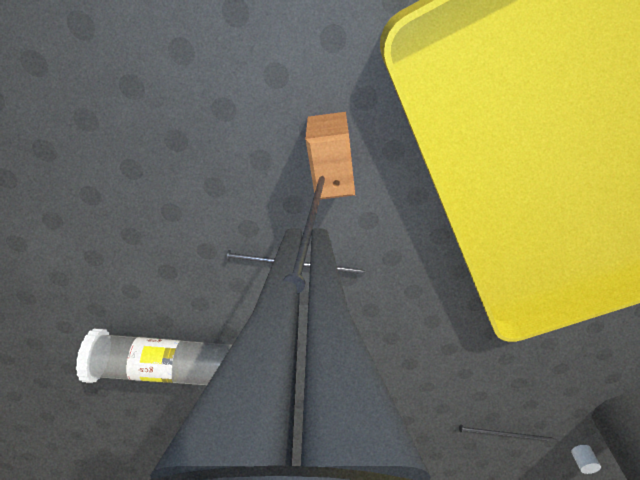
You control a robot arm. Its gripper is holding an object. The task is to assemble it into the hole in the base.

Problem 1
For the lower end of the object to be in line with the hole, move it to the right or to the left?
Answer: Right
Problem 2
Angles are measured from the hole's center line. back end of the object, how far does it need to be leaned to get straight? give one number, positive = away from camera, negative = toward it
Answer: +5°
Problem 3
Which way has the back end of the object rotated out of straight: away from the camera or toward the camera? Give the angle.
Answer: Toward the camera, 5°
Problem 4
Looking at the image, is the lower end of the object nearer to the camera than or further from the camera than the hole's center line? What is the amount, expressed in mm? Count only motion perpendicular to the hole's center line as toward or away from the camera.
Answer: Nearer, 4 mm
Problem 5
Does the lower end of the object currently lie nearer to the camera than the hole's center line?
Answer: Yes
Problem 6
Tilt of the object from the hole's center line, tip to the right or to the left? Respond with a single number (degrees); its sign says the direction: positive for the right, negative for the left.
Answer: 5
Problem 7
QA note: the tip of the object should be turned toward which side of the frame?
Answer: Left
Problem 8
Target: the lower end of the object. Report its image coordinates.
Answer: [322, 175]
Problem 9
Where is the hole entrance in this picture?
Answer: [336, 183]
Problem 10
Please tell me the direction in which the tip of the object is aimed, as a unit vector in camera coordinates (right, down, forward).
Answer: [0.09, -0.47, 0.88]
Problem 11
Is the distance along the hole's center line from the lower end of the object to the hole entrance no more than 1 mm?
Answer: Yes
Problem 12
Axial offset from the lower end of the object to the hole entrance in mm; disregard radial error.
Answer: 0 mm
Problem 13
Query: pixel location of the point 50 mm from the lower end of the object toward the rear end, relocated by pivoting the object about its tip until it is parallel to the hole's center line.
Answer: [322, 240]
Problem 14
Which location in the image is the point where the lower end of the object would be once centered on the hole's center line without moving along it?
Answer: [336, 184]
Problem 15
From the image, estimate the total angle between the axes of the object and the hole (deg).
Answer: 7°
